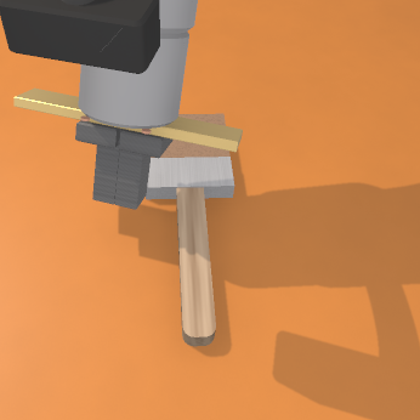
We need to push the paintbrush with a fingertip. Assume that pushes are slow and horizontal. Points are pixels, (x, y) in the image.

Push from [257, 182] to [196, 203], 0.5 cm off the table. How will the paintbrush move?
It slides, and turns clockwise by about 15° (seen from above).

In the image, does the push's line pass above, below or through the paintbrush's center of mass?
Below it
